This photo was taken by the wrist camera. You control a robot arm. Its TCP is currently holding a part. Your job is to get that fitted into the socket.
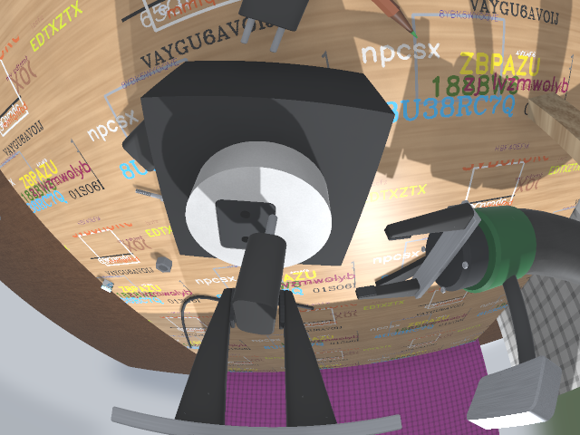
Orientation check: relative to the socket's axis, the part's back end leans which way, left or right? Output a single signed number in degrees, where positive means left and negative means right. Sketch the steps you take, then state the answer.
Tip at x=272, y=229
30 mm back along its center line: x=262, y=279
If it were straight, that would be at x=269, y=279
The difference has a component of 7.0 px left
At about 2.25 px/mm, that's 7.0 / 2.25 = 3.1 mm
Its back end leans asin(3.1 / 30) = 6° that way, so its tip points right
Answer: 6
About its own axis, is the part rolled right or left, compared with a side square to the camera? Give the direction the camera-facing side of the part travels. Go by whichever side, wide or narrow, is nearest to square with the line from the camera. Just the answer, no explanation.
left
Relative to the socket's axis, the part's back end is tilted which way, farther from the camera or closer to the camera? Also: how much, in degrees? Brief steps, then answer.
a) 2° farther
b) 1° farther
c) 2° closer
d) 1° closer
If it were straight, the part would be seen about 48° from end-on
It's seen about 50° from end-on
Its back end leans 50 - 48 = 2° farther from the camera, so its tip points closer to the camera
Answer: a
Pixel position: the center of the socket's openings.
x=245, y=227
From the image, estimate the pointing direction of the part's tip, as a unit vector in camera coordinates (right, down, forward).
[0.11, -0.72, 0.69]
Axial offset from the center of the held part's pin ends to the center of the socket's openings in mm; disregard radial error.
0.6 mm
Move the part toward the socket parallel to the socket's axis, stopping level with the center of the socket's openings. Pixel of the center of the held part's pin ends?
x=272, y=228
